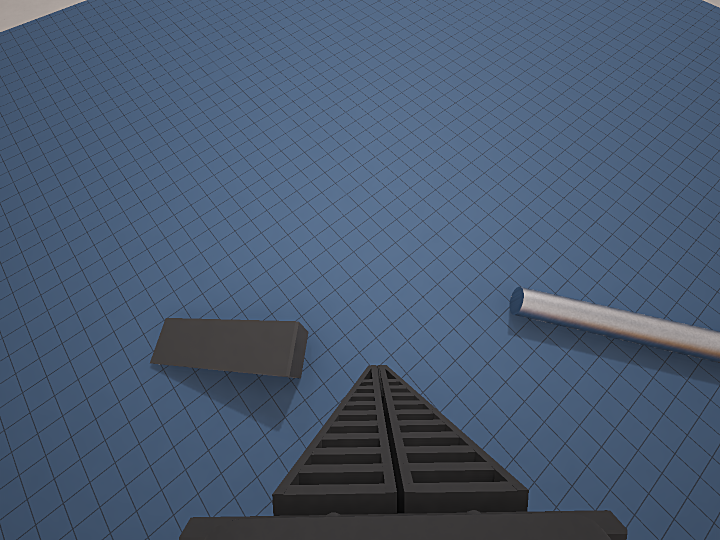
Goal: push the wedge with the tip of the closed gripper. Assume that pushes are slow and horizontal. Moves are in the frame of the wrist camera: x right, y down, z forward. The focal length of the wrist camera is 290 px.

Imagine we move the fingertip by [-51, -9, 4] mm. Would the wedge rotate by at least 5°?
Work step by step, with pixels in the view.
The push goes from [377, 372] to [291, 355].
In the view, it goes mostly left.
The center of mass is at [246, 347].
The push's line passes through the center of mass.
Pushing left, through the center of mass, slides it with almost no turn.
Answer: No.

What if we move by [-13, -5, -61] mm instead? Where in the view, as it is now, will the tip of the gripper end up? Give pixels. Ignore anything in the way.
[351, 417]
